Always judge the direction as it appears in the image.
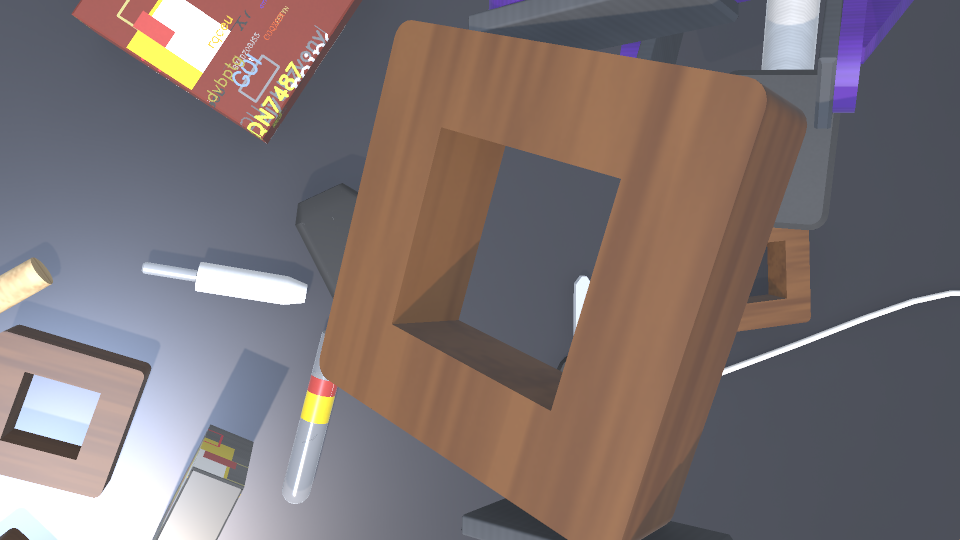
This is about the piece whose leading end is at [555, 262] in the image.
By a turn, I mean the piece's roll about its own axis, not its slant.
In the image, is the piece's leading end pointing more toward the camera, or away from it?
Away

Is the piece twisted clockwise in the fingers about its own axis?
Yes
